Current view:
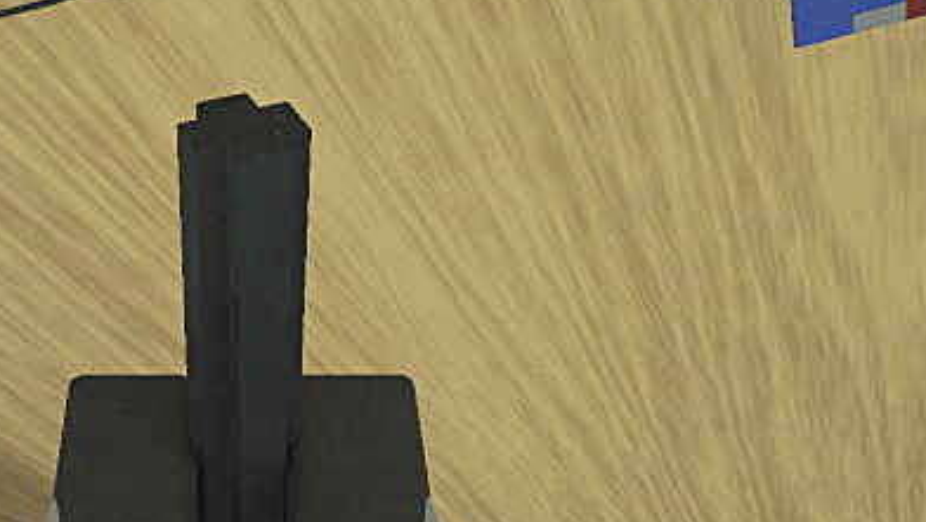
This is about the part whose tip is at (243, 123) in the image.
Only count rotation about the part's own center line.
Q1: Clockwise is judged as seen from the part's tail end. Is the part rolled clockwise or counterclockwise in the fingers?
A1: clockwise

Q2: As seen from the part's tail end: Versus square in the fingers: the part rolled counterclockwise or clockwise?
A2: clockwise

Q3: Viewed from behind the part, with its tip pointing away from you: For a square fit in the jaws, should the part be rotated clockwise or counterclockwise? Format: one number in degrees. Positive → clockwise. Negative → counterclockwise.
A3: -22
